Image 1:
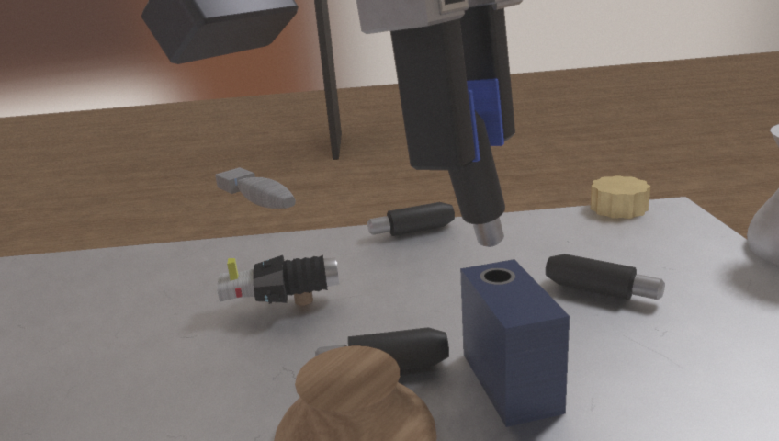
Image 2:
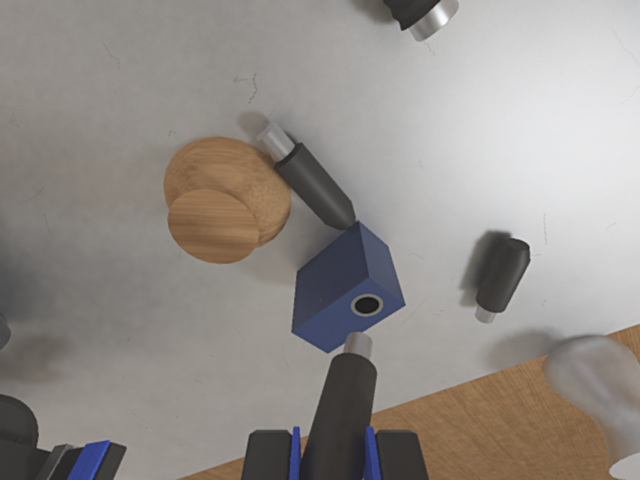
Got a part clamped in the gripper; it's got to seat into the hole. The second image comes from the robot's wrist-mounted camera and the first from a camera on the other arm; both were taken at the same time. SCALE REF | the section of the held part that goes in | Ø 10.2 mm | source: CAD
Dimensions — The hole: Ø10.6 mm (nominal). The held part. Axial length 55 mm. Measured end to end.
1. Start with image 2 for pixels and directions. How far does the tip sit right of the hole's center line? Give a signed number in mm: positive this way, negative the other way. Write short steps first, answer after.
Tip at (360, 339), hole at (366, 305)
Gap along the axis ≈ 17.1 mm
Pushed straight in, it lands at (355, 305)
Its miss has a component of 10.9 px left
Scale that way ≈ 2.39 px/mm
Offset = 10.9 / 2.39 = 4.6 mm
So: -4.6
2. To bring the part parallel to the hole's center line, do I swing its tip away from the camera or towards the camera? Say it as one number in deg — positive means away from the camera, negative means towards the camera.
-8
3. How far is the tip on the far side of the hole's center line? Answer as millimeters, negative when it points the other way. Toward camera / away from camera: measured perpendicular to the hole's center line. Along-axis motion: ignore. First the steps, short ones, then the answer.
Image 2: tip at (360, 339), hole at (366, 305)
Image 1: tip at (491, 241), hole at (497, 276)
Let g be the gap along the axis, d the offset away from image 2's camera, and s the offset to the right in image 2
s ≈ -4.5 mm
In image 2 it looks 11.9 mm out along the axis: 0.74 g + 0.67 d + 0.02 s = 11.9
In image 1 it looks -2.1 mm across the axis (right is positive): 0.97 d + 0.25 s = -2.1
Solving: g = 17.1 mm, d = -1.0 mm
So: -1.0
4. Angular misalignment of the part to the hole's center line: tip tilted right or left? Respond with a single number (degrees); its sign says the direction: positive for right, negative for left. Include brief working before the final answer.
Tip at (360, 339)
30 mm back along its center line: (343, 414)
If it were straight, that would be at (370, 423)
The difference has a component of 25.2 px left
At about 3.35 px/mm, that's 25.2 / 3.35 = 7.5 mm
Its back end leans asin(7.5 / 30) = 14° that way, so its tip points right
So: 14
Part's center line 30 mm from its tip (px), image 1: (473, 174)
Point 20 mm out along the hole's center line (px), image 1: (497, 229)
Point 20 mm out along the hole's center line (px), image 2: (373, 346)
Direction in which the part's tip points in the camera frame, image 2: [0.27, -0.48, 0.83]
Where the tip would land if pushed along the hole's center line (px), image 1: (492, 281)
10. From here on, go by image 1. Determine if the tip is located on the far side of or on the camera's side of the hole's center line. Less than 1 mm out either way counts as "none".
Camera's side
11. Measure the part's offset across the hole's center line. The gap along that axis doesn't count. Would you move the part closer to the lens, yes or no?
No
